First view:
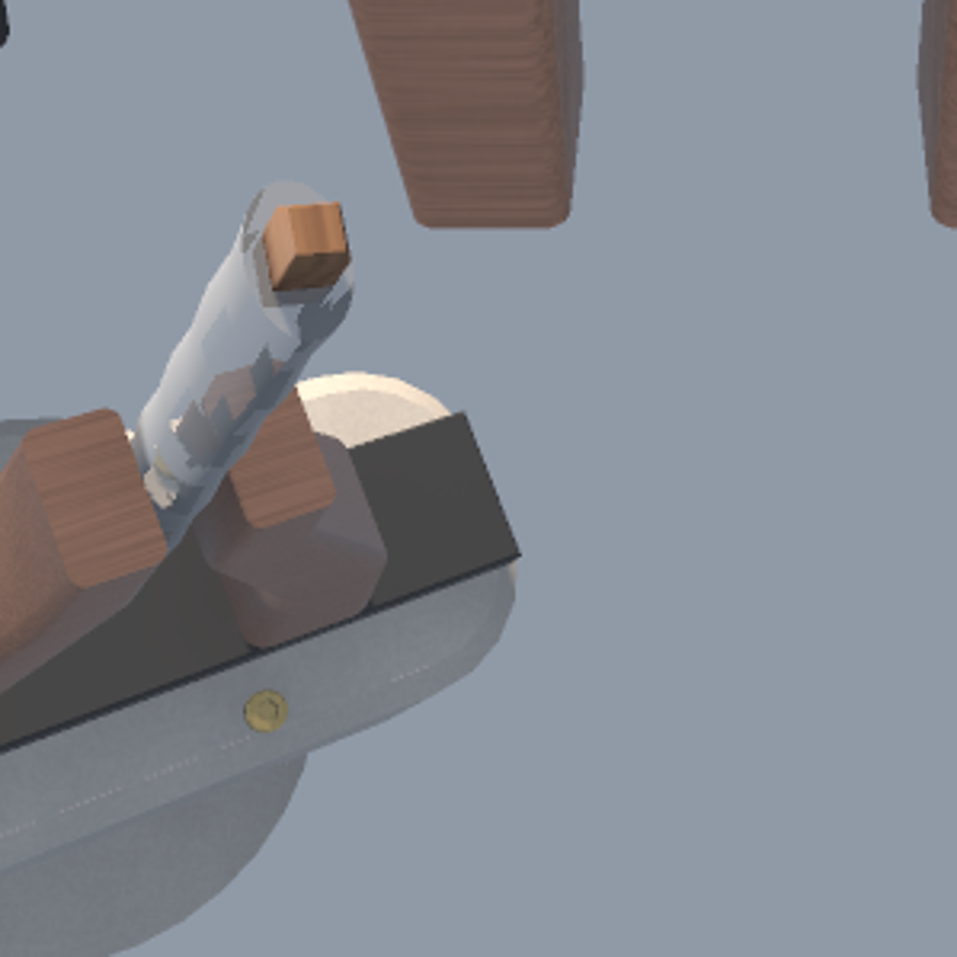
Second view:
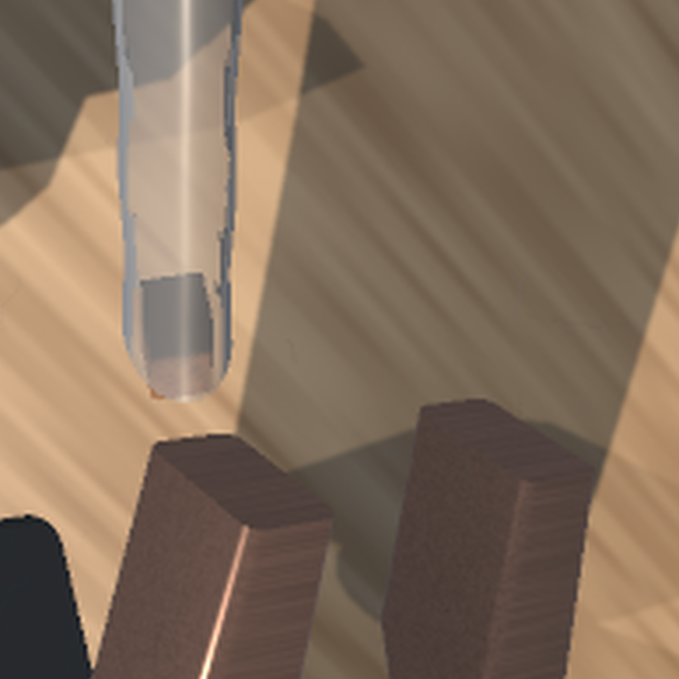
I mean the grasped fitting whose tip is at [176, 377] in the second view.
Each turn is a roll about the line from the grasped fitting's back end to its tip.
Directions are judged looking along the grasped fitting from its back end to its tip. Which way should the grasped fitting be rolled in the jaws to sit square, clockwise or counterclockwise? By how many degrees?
clockwise, 10°
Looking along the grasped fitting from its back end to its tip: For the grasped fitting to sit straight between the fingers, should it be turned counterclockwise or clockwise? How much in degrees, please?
clockwise, 10°
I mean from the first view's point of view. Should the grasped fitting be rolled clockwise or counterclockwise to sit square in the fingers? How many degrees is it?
counterclockwise, 10°
